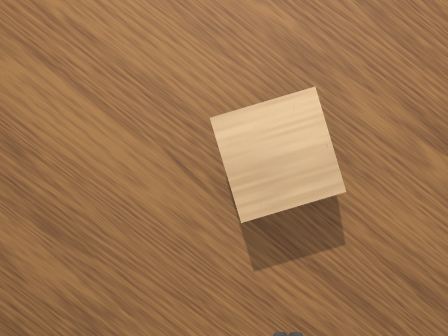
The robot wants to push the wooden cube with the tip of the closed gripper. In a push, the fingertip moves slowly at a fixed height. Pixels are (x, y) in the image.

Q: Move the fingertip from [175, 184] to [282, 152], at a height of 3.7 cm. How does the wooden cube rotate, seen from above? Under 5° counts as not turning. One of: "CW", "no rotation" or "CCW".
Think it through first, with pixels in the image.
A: In the image, it goes mostly right.
The center of mass is at [279, 152].
The push's line passes through the center of mass.
Pushing right, through the center of mass, slides it with almost no turn.
Answer: no rotation
